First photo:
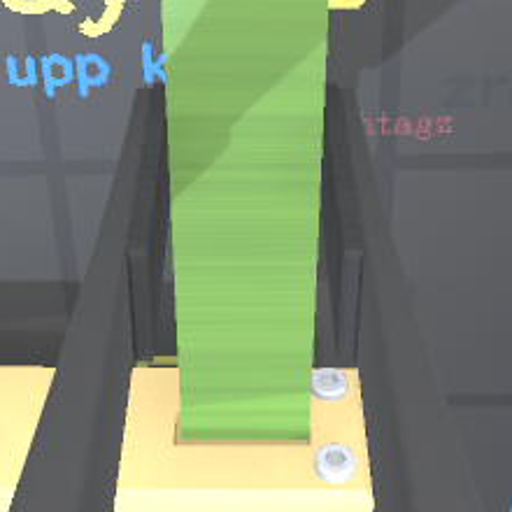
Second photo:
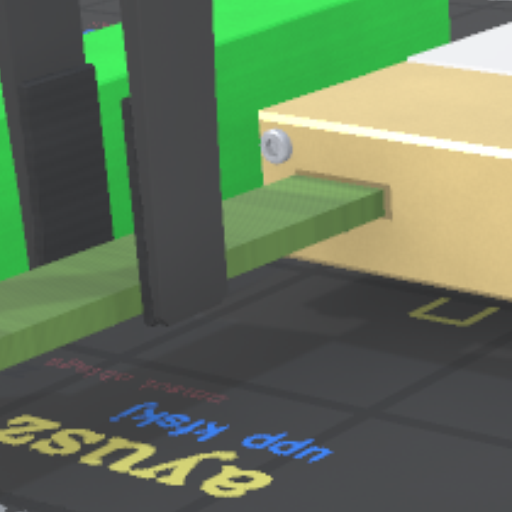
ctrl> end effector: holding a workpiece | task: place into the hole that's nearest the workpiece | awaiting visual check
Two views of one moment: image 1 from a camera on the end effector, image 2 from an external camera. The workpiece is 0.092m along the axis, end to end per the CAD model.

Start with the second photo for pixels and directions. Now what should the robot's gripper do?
It's lined up and straight, so push it straight in.
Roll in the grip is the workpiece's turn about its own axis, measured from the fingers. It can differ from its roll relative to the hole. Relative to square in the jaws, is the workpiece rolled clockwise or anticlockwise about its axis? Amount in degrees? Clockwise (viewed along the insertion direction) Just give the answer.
Clockwise, 0.5 deg
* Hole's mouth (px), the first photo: (242, 429)
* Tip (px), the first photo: (245, 428)
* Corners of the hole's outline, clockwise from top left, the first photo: (176, 413), (309, 414), (311, 446), (173, 445)
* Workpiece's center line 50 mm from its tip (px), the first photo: (245, 172)
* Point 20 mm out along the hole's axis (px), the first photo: (242, 336)
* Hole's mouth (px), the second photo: (343, 194)
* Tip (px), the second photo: (340, 194)
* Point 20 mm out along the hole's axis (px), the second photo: (270, 223)
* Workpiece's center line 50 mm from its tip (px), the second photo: (145, 268)
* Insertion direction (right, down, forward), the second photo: [0.55, -0.29, 0.78]
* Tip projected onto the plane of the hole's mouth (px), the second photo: (341, 194)
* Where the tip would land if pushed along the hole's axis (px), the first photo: (245, 429)
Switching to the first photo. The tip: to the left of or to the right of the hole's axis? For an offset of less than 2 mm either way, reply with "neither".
neither
